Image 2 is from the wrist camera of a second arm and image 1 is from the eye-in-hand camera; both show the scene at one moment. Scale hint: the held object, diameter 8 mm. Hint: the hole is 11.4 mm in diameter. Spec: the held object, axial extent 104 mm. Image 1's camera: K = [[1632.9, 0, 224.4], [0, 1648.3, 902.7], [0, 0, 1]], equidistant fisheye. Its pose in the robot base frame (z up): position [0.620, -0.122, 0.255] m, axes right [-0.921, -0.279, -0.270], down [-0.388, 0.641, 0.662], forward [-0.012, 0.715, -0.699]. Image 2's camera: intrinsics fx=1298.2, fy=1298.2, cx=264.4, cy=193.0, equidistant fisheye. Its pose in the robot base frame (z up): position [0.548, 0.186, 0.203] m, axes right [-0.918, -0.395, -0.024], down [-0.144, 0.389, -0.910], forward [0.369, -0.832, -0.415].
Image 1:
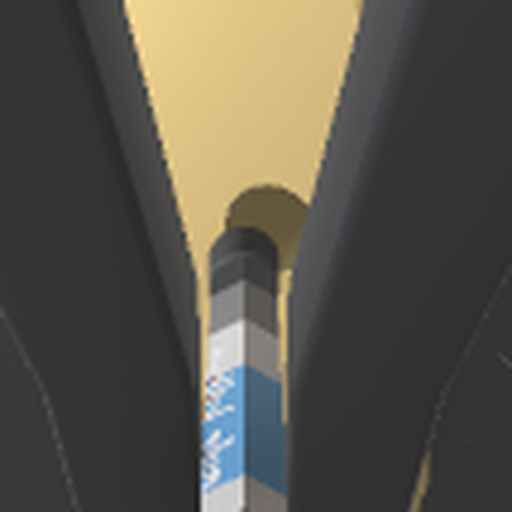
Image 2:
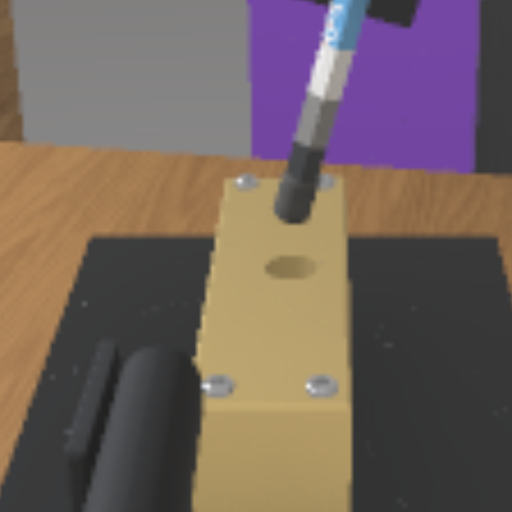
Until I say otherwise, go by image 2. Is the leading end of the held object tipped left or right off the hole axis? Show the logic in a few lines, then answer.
Leading end at [289, 217]
30 mm back along its center line: [325, 88]
If it were straight, that would be at [287, 84]
The difference has a component of 38.4 px right
At about 4.92 px/mm, that's 38.4 / 4.92 = 7.8 mm
Its tail end leans asin(7.8 / 30) = 15° that way, so its leading end points left
So: Left
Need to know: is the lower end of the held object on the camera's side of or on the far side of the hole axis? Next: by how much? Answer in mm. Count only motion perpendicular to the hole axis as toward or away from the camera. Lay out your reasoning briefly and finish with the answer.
Image 2: leading end at [289, 217], hole at [291, 267]
Image 1: leading end at [243, 256], hole at [270, 229]
Let g be the gap along the axis, d the offset away from image 2's camera, and s the offset to the right in image 2
s ≈ -0.2 mm
In image 2 it looks 10.6 mm out along the axis: 0.88 g + 0.47 d = 10.6
In image 1 it looks 4.4 mm out along the axis: 0.41 g - 0.7 d - 0.58 s = 4.4
Solving: g = 11.7 mm, d = 0.7 mm
So: 0.7 mm to the far side
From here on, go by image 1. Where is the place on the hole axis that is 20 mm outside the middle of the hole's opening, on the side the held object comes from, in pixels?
[225, 288]
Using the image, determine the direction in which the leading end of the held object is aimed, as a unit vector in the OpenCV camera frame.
[0.01, -0.67, 0.74]
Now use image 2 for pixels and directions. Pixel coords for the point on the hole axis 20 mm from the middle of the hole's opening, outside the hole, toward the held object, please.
[290, 182]
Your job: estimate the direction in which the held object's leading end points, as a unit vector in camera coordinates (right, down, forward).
[-0.24, 0.88, 0.41]
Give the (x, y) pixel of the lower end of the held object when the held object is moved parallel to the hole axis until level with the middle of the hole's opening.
[290, 265]
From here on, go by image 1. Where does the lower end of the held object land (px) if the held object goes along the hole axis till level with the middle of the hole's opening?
[269, 223]
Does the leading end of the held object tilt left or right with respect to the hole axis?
Left
